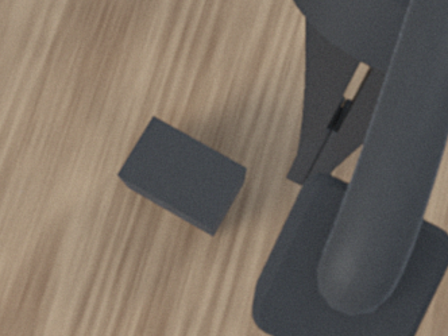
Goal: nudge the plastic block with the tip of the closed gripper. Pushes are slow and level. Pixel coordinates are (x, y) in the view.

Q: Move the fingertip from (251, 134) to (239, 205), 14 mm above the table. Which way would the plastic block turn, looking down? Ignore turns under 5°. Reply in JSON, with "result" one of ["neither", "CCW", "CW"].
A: {"result": "CW"}
